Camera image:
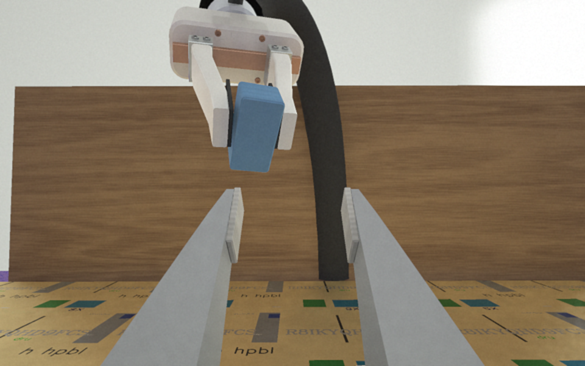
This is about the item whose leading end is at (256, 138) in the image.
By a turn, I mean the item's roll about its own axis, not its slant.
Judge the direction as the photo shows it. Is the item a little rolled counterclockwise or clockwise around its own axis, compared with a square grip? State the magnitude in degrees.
5° clockwise
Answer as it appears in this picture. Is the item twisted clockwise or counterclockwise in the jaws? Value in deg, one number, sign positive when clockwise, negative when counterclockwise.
+5
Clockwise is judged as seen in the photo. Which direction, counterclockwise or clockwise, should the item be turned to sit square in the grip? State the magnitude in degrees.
5° counterclockwise
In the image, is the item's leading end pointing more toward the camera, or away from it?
toward
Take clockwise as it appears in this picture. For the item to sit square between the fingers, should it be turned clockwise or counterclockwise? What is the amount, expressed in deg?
5° counterclockwise
